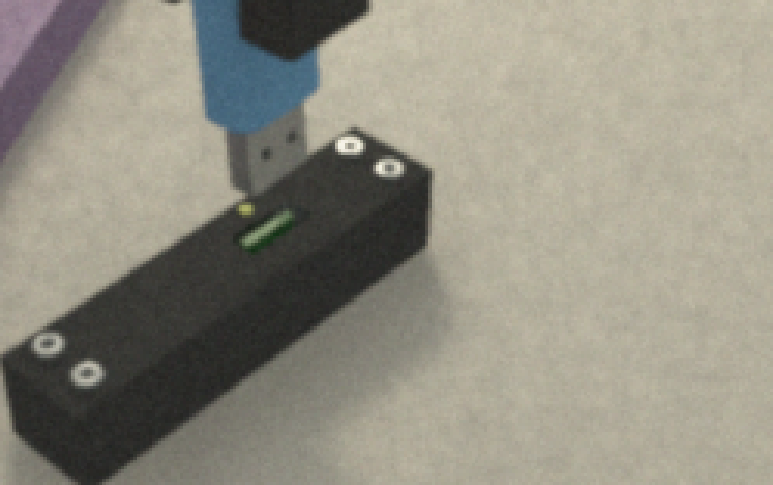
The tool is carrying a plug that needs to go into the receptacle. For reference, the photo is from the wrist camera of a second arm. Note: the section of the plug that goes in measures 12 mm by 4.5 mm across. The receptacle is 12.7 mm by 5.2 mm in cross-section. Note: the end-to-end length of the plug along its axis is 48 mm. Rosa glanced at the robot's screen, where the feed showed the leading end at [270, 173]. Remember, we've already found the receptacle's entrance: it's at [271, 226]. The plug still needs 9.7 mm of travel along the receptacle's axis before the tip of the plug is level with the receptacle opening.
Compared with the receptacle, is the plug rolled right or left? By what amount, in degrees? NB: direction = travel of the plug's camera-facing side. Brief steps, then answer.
Across its leading end, its midline runs from [241, 193] to [297, 154]
Matched to the receptacle, that would run from [240, 192] to [299, 155]
So it's rolled about 3° right
So: right, 3 deg
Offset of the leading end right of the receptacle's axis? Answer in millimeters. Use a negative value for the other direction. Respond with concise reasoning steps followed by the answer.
Leading end at [270, 173], receptacle at [271, 226]
Gap along the axis ≈ 9.7 mm
Pushed straight in, it lands at [271, 225]
Its miss has a component of 0.2 px right
Scale that way ≈ 6.8 px/mm
Offset = 0.2 / 6.8 = 0.0 mm
So: 0.0
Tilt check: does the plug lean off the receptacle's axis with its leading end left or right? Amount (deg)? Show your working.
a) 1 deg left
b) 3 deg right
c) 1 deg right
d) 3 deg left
Leading end at [270, 173]
20 mm back along its center line: [258, 51]
If it were straight, that would be at [266, 56]
The difference has a component of 7.6 px left
At about 7.43 px/mm, that's 7.6 / 7.43 = 1.0 mm
Its top leans asin(1.0 / 20) = 3° that way, so its leading end points right
So: b
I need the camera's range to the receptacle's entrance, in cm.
23.1 cm
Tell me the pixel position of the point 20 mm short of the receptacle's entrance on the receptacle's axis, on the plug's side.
[267, 116]
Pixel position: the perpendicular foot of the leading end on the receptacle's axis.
[269, 174]
